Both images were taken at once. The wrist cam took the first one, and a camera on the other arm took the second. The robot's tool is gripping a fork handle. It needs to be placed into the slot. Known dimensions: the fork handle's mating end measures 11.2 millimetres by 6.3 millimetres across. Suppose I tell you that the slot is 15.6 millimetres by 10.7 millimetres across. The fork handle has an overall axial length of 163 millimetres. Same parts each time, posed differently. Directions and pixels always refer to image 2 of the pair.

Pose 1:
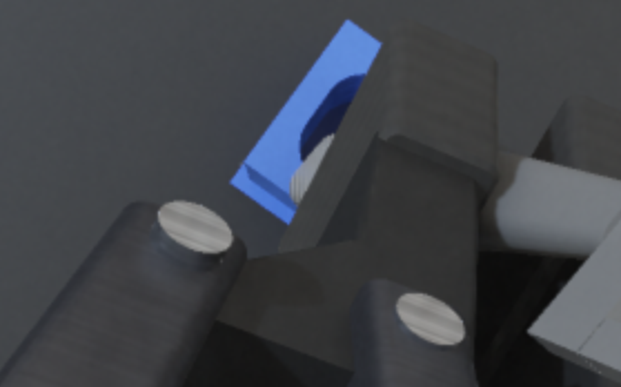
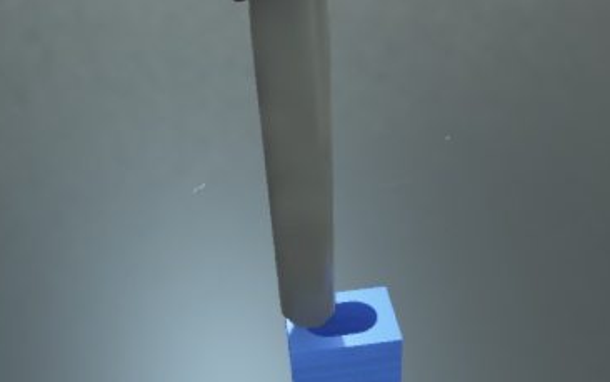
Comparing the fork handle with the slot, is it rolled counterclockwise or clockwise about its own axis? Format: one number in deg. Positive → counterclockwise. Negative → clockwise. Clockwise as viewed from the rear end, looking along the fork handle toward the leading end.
-5
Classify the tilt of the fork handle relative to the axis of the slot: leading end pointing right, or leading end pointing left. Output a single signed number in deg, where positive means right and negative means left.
-1
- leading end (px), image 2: (309, 320)
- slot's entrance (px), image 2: (340, 318)

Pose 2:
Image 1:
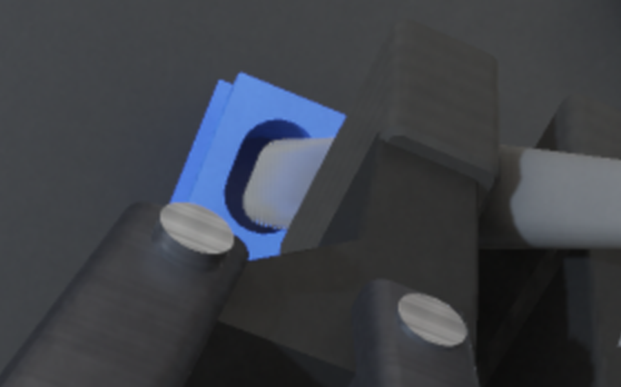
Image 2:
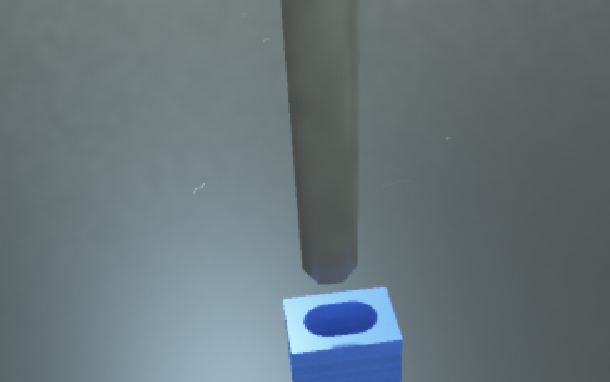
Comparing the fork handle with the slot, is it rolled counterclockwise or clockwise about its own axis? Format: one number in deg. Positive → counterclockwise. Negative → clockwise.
0
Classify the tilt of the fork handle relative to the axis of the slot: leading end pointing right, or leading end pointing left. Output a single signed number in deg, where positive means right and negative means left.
-1
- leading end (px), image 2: (330, 277)
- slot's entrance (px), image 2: (340, 318)

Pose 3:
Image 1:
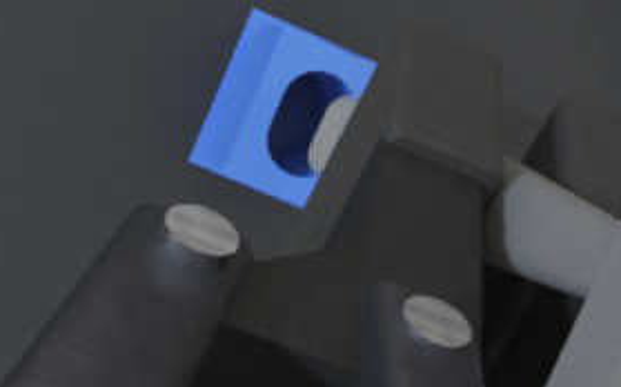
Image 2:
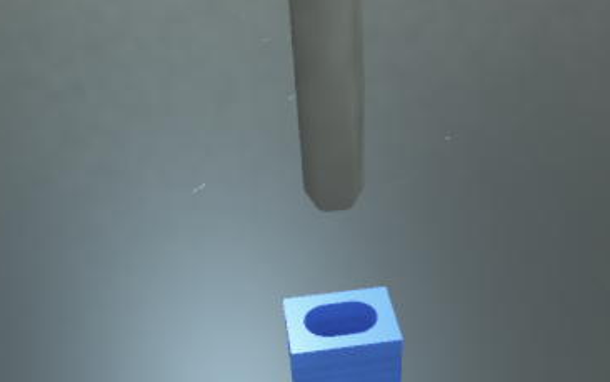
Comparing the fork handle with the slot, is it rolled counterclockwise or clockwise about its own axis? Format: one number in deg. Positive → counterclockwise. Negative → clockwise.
-2
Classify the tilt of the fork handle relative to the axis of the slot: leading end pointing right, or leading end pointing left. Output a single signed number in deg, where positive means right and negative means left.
0
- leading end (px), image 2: (335, 205)
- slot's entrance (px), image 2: (340, 318)
